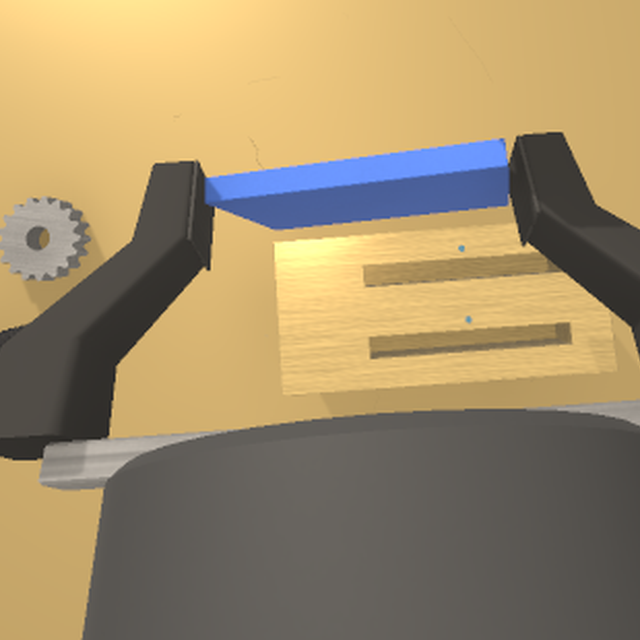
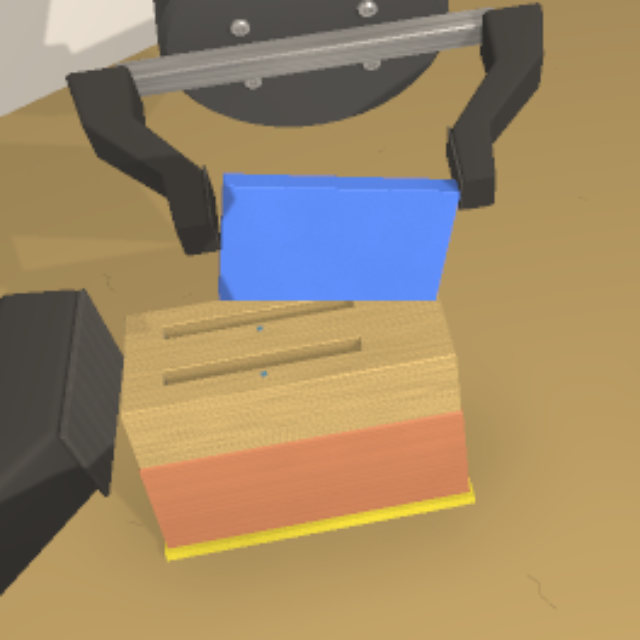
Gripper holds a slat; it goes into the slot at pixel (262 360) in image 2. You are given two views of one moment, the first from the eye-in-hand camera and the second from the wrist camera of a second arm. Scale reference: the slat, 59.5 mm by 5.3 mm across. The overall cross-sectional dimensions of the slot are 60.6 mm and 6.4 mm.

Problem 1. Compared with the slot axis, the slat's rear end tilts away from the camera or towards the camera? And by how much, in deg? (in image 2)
towards, 7 deg

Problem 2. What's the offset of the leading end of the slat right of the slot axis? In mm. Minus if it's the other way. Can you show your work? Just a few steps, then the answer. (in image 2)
Leading end at (328, 294), slot at (262, 360)
Gap along the axis ≈ 34.6 mm
Pushed straight in, it lands at (345, 384)
Its miss has a component of 75.5 px right
Scale that way ≈ 3.35 px/mm
Offset = 75.5 / 3.35 = 22.5 mm
Answer: 22.5

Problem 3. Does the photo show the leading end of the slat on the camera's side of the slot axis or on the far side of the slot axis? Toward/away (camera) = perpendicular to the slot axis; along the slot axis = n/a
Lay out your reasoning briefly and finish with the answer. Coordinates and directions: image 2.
Leading end at (328, 294), slot at (262, 360)
Gap along the axis ≈ 34.6 mm
Pushed straight in, it lands at (345, 384)
Its miss has a component of 41.1 px towards the camera
Scale that way ≈ 2.24 px/mm
Offset = 41.1 / 2.24 = 18.3 mm
Answer: camera's side

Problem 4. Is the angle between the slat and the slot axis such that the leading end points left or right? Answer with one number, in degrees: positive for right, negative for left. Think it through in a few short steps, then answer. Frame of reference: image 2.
Leading end at (328, 294)
30 mm back along its center line: (340, 210)
If it were straight, that would be at (312, 204)
The difference has a component of 25.5 px right
At about 3.9 px/mm, that's 25.5 / 3.9 = 6.5 mm
Its rear end leans asin(6.5 / 30) = 13° that way, so its leading end points left
Answer: -13
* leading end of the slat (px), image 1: (386, 208)
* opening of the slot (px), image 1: (463, 269)
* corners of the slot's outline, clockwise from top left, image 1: (363, 266), (561, 251), (564, 272), (365, 287)
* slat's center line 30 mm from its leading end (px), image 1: (357, 182)
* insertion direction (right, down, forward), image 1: [0.02, 0.13, 0.99]
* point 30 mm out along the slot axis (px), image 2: (244, 284)
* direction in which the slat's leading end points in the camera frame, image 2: [-0.17, 0.70, 0.70]
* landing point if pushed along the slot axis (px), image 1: (382, 219)
